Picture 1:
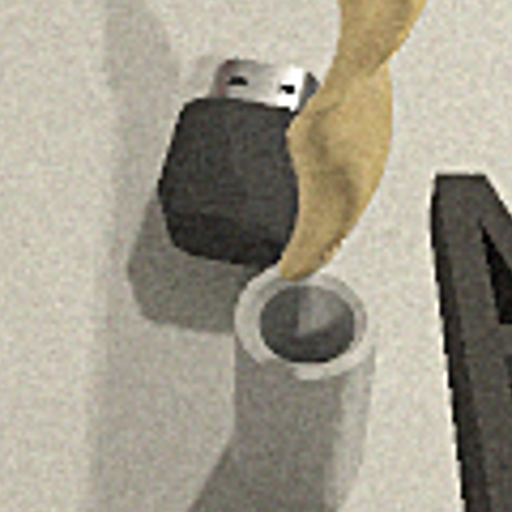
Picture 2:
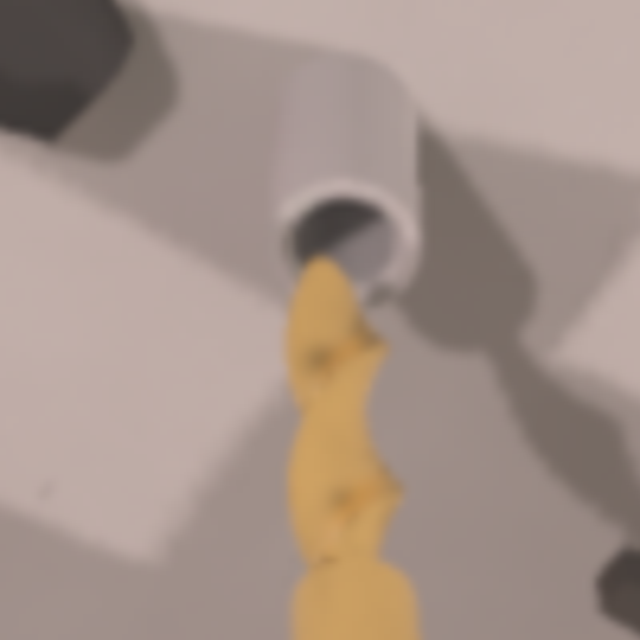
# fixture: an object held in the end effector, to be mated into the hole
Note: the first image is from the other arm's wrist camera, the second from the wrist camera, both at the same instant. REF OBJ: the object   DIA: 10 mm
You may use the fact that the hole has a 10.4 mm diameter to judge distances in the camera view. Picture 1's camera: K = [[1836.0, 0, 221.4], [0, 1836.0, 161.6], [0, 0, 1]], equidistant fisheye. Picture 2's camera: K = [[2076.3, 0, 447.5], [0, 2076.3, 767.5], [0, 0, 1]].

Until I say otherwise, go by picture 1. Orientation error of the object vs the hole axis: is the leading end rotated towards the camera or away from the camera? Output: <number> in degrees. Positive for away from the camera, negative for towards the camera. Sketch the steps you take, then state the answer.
Leading end at (311, 250)
30 mm back along its center line: (362, 40)
If it were straight, that would be at (326, 44)
The difference has a component of 7.9 px away from the camera
At about 8.01 px/mm, that's 7.9 / 8.01 = 1.0 mm
Its back end leans asin(1.0 / 30) = 2° that way, so its leading end points towards the camera
Answer: -2
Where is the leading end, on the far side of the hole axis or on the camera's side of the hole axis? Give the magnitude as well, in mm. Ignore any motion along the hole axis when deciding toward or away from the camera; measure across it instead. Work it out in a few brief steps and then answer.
Picture 1: leading end at (311, 250), hole at (307, 318)
Picture 2: leading end at (334, 301), hole at (344, 248)
Let g be the gap along the axis, d the offset away from picture 1's camera, and s the offset to the right in picture 1
s ≈ -0.1 mm
In picture 1 it looks 6.9 mm out along the axis: 0.58 g + 0.81 d = 6.9
In picture 2 it looks 5.1 mm out along the axis: 0.53 g - 0.5 d - 0.69 s = 5.1
Solving: g = 10.5 mm, d = 1.0 mm
Answer: Far side, 1.0 mm
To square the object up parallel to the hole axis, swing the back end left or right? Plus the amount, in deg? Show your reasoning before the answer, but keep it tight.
Leading end at (311, 250)
30 mm back along its center line: (362, 40)
If it were straight, that would be at (326, 44)
The difference has a component of 36.3 px right
At about 11.21 px/mm, that's 36.3 / 11.21 = 3.2 mm
Its back end leans asin(3.2 / 30) = 6° that way, so its leading end points left
Answer: Left, 6 degrees
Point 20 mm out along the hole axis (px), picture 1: (316, 198)
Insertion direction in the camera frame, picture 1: [-0.01, 0.65, 0.76]
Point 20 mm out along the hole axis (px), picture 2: (343, 363)
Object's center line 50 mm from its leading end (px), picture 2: (353, 597)
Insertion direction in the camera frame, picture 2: [-0.03, -0.72, 0.70]
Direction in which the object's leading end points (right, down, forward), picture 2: [-0.07, -0.64, 0.77]
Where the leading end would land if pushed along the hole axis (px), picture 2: (335, 243)
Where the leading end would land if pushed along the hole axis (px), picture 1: (307, 310)
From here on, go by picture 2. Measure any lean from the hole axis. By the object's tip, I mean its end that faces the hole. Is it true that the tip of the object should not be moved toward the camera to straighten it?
No
